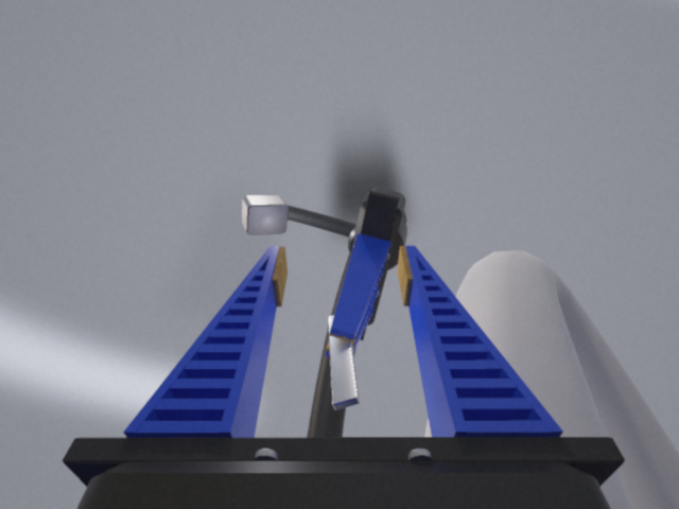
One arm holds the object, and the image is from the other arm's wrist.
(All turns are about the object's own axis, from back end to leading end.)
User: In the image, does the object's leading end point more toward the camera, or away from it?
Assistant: Toward
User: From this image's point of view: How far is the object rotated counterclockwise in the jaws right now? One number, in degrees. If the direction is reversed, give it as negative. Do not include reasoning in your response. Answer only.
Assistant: 27
